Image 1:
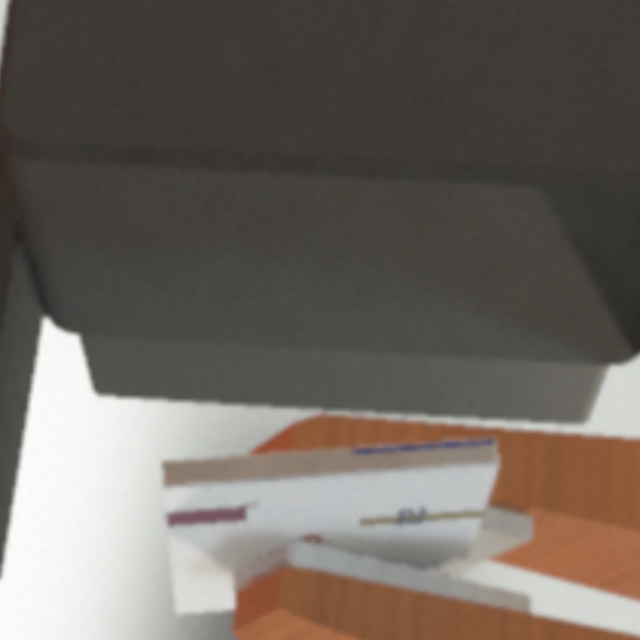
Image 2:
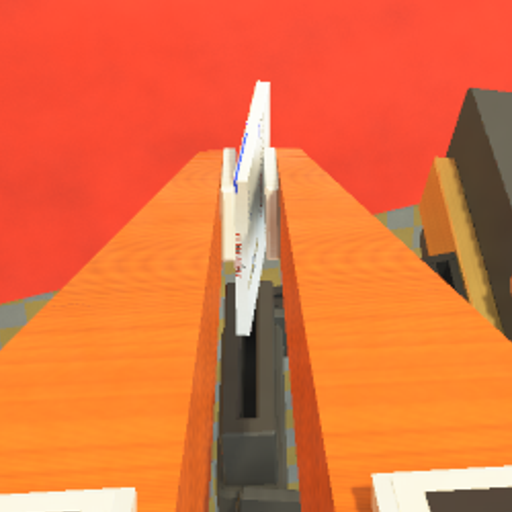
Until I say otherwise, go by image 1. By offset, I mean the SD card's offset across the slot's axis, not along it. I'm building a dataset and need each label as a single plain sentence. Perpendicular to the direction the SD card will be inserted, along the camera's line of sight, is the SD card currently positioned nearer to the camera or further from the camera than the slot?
It is positioned nearer to the camera.

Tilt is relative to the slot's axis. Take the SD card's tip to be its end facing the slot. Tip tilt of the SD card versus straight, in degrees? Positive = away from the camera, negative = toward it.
+2°
